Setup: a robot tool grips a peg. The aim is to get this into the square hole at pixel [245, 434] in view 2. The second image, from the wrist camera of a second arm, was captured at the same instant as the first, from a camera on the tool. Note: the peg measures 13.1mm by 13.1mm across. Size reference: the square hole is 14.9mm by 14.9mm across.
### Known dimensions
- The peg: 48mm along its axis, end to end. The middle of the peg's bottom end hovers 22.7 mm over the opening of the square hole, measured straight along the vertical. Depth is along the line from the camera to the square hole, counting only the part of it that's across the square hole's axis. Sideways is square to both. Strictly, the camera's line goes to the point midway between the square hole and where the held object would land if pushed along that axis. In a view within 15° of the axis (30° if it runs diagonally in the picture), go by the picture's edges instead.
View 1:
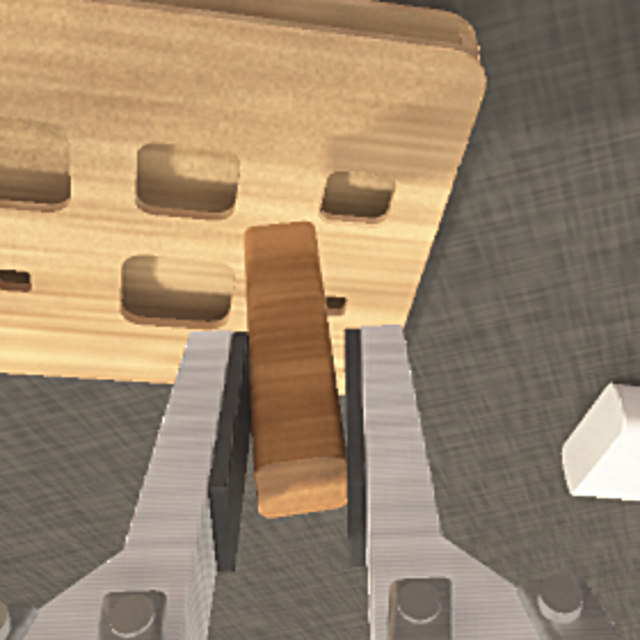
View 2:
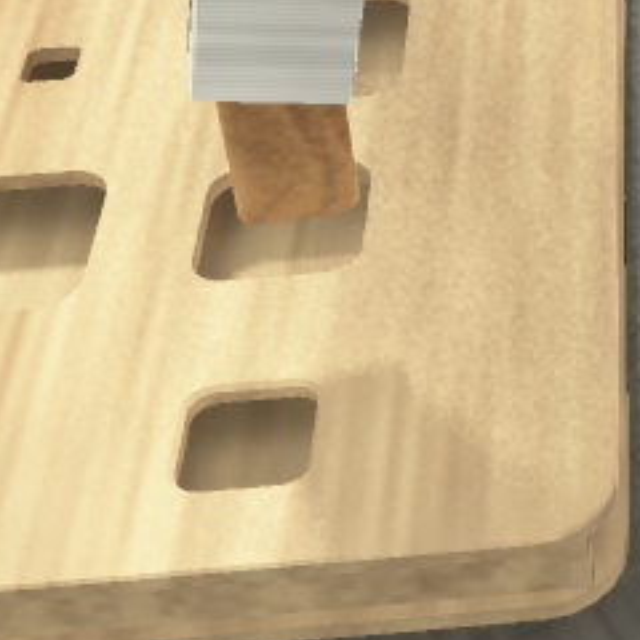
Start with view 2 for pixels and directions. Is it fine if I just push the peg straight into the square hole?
Not yet. Swing the peg's tail end 3.3 deg left and 6.1 deg farther from the camera, pivoting on its tip. Twist it 10.8 deg clockwise, as seen from its tail end. Shift the peg 13.0 mm left and 13.5 mm closer to the camera. Then push it straight in.
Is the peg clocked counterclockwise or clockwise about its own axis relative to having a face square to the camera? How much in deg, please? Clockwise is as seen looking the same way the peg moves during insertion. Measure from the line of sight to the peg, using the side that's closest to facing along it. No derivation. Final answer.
1.6 deg clockwise
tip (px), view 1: x=281, y=248
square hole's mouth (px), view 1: x=358, y=200
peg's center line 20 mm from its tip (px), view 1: x=288, y=333
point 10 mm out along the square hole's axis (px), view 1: x=360, y=235
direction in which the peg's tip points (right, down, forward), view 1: [-0.15, -0.57, 0.81]
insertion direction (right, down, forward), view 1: [-0.05, -0.63, 0.78]
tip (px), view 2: x=295, y=178
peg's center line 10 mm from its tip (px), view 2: x=284, y=114
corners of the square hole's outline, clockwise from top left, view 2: x=188, y=391, x=319, y=380, x=305, y=479, x=168, y=490
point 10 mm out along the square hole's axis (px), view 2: x=225, y=372
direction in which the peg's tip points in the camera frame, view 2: [-0.06, 0.71, 0.71]
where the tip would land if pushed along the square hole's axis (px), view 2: x=334, y=321
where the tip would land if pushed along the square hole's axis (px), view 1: x=284, y=164
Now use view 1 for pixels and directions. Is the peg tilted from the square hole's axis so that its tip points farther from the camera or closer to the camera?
farther
